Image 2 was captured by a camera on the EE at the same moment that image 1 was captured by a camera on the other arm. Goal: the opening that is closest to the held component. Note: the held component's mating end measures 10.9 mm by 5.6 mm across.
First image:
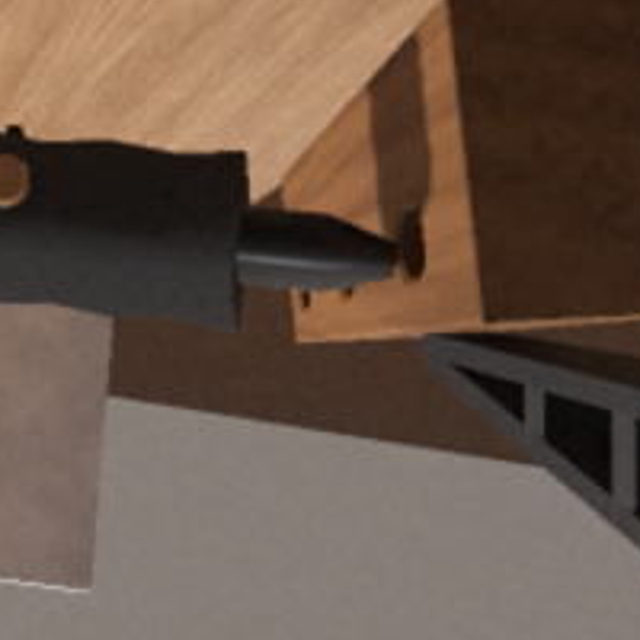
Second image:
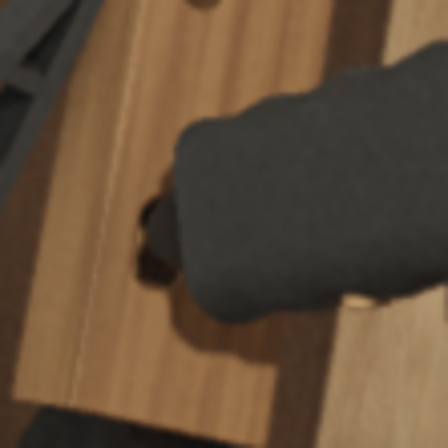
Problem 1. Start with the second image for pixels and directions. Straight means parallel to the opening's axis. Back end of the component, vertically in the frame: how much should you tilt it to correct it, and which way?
5°, down
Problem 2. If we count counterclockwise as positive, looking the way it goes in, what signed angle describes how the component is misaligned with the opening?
14°
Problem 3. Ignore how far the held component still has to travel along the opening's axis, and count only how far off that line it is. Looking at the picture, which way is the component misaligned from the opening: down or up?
Up
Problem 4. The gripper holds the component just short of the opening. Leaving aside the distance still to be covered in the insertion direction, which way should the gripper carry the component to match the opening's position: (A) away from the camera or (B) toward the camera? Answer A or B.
A
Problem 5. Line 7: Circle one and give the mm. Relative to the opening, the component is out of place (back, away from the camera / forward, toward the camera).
Forward, toward the camera, 1.2 mm
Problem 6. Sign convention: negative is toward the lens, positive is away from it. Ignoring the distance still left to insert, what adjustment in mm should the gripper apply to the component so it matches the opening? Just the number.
1.2
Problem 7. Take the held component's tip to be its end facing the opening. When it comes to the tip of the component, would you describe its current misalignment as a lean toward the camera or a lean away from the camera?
Toward
